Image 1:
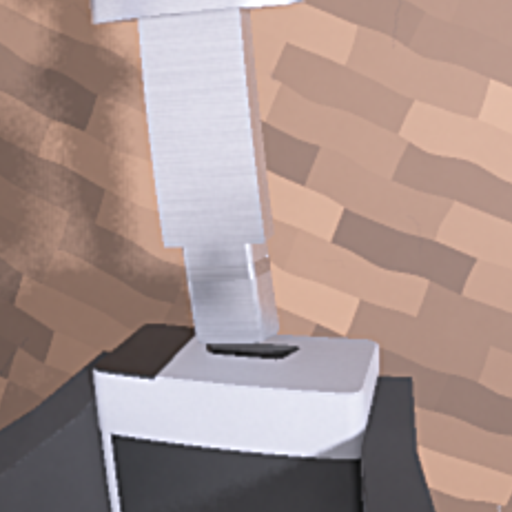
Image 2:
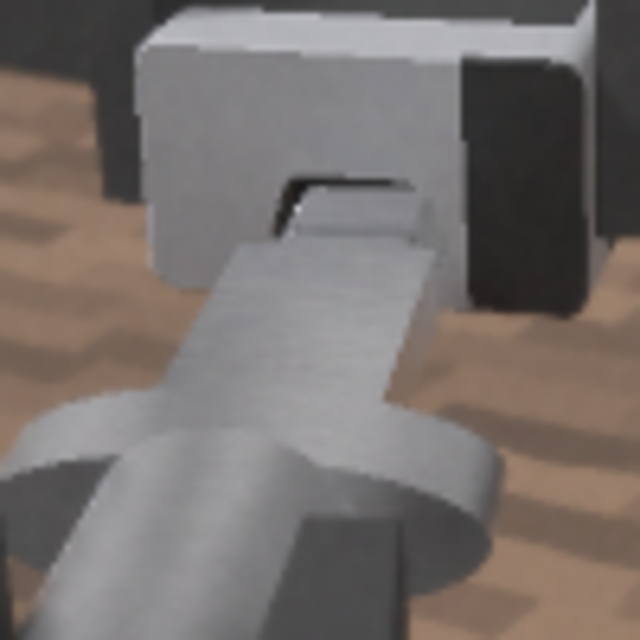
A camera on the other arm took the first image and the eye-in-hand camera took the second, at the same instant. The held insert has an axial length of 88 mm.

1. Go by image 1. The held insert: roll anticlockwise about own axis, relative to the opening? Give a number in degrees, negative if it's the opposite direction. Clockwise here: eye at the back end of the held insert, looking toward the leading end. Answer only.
0.0
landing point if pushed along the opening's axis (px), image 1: (235, 350)
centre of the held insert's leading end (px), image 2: (368, 215)
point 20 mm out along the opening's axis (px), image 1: (245, 223)
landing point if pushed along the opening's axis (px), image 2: (375, 207)
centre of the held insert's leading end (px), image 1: (234, 338)

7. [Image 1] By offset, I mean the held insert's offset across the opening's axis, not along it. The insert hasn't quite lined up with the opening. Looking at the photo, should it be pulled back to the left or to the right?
It should be pulled back to the right.

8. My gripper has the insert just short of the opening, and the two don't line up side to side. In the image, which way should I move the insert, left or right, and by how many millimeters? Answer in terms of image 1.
Right, 2.2 mm
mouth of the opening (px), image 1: (249, 349)
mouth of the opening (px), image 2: (353, 214)

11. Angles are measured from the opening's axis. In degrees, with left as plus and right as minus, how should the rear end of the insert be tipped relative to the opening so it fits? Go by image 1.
-6.8°
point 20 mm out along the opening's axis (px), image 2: (285, 303)
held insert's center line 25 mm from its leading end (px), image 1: (211, 178)

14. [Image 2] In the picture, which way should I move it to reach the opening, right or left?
left
